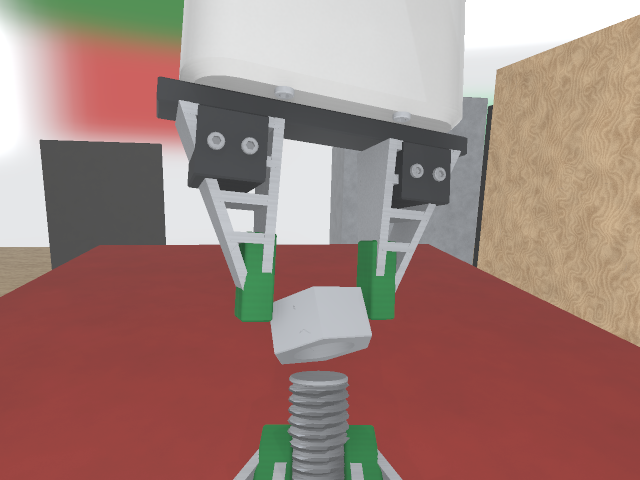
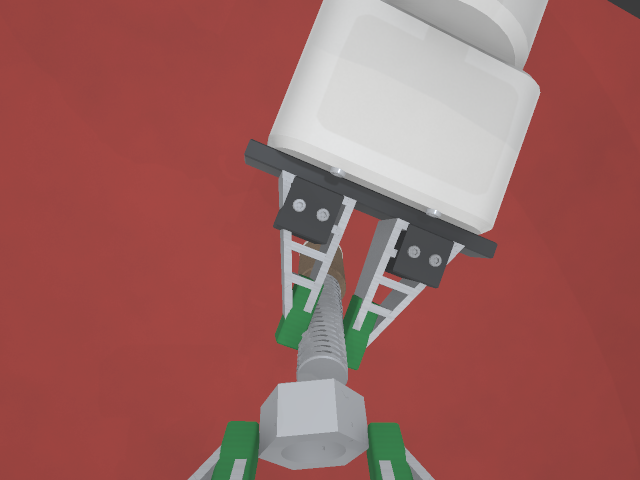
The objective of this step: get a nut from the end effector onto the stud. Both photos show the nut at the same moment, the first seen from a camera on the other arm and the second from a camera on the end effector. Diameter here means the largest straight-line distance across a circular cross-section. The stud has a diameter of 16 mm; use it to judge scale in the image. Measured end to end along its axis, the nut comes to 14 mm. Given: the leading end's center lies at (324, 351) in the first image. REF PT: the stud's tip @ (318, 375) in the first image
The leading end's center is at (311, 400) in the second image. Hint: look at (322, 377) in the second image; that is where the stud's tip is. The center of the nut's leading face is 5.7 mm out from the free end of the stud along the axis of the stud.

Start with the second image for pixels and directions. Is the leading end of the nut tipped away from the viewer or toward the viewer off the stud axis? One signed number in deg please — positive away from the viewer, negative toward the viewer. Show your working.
Leading end at (311, 400)
10 mm back along its center line: (313, 437)
If it were straight, that would be at (311, 430)
The difference has a component of 10.0 px away from the viewer
At about 2.76 px/mm, that's 10.0 / 2.76 = 3.6 mm
Its back end leans asin(3.6 / 10) = 21° that way, so its leading end points toward the viewer
Answer: -21
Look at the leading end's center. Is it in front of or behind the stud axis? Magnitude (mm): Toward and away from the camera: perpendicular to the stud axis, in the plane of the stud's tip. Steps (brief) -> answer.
The second image: leading end at (311, 400), stud at (322, 377)
The first image: leading end at (324, 351), stud at (318, 375)
Let g be the gap along the axis, d the offset away from the second image's camera, and s the offset to the right in the second image
s ≈ -3.0 mm
In the second image it looks 6.2 mm out along the axis: 0.67 g + 0.74 d + 0.01 s = 6.2
In the first image it looks 6.4 mm out along the axis: 0.98 g + 0.17 d - 0.07 s = 6.4
Solving: g = 5.8 mm, d = 3.2 mm
Answer: behind, 3.2 mm
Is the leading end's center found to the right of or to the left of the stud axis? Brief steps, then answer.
Leading end at (311, 400), stud at (322, 377)
Gap along the axis ≈ 5.7 mm
Pushed straight on, it lands at (312, 386)
Its miss has a component of 10.1 px to the left
Scale that way ≈ 3.37 px/mm
Offset = 10.1 / 3.37 = 3.0 mm
Answer: left
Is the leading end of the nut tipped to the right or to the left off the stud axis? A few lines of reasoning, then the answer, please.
Leading end at (311, 400)
10 mm back along its center line: (313, 437)
If it were straight, that would be at (311, 430)
The difference has a component of 1.8 px to the right
At about 3.77 px/mm, that's 1.8 / 3.77 = 0.5 mm
Its back end leans asin(0.5 / 10) = 3° that way, so its leading end points to the left
Answer: left
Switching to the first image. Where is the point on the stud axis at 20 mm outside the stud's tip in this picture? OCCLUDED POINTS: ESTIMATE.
(319, 298)
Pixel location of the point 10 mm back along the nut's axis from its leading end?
(317, 315)
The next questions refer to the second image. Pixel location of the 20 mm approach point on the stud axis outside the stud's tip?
(323, 434)
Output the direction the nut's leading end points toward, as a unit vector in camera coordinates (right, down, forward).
[-0.05, -0.69, 0.72]
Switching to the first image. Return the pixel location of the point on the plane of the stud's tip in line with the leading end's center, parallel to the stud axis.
(324, 372)
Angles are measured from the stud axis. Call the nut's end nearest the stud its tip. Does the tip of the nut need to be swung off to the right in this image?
No.
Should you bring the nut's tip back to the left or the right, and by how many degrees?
The left, 11°
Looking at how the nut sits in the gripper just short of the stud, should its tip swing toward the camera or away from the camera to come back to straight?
Its tip should swing 19° away from the camera.
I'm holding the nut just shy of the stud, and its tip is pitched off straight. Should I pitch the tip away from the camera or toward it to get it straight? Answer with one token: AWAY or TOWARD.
AWAY
